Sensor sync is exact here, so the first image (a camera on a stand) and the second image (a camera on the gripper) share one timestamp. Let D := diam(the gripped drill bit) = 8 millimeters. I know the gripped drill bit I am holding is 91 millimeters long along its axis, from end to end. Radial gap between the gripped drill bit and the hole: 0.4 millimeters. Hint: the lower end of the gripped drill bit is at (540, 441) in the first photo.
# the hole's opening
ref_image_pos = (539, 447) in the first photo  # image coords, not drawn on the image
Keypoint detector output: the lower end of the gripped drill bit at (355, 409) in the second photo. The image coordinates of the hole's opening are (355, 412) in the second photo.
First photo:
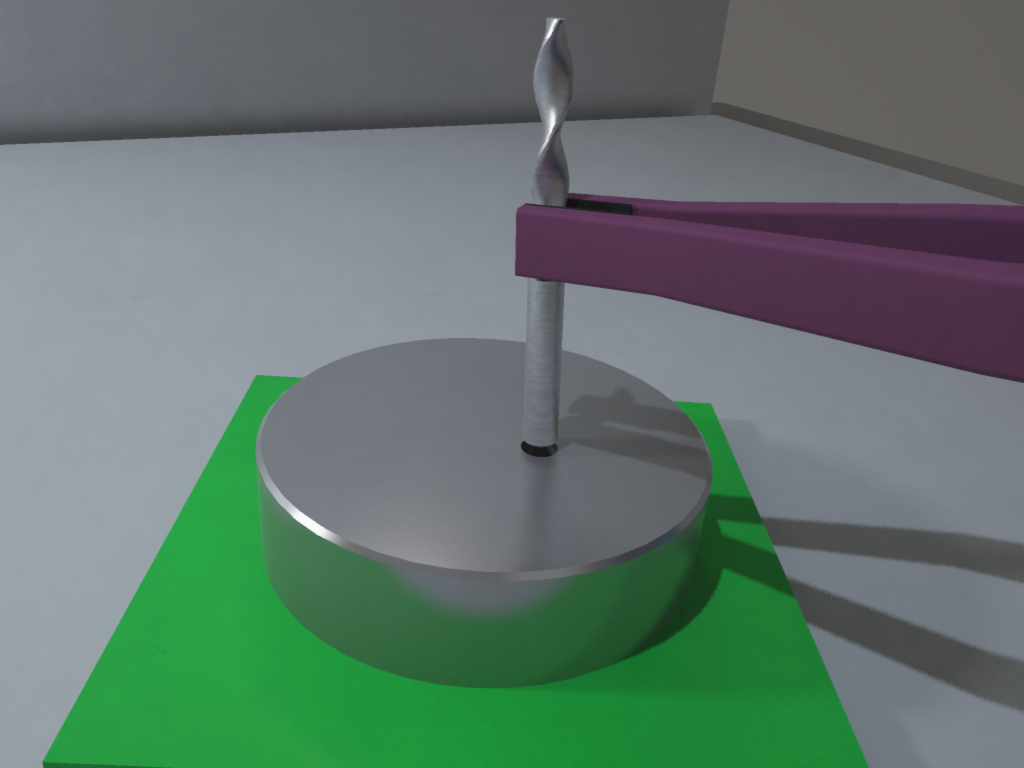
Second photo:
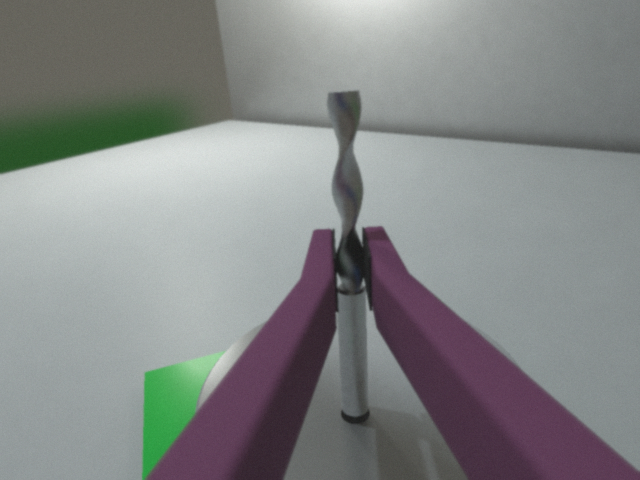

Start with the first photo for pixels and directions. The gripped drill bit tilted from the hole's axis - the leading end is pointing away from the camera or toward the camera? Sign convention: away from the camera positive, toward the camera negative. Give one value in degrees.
-2
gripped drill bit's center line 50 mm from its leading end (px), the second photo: (349, 255)
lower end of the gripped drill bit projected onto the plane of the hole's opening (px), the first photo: (539, 447)
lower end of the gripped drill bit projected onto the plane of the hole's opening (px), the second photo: (355, 413)
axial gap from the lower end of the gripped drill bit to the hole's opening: 2 mm

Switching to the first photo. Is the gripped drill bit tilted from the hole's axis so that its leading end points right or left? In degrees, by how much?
right, 3 degrees

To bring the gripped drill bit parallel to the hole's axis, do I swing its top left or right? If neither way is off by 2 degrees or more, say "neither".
right
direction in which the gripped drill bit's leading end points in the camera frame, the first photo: [-0.02, 0.91, 0.42]
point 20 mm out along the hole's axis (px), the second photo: (351, 360)
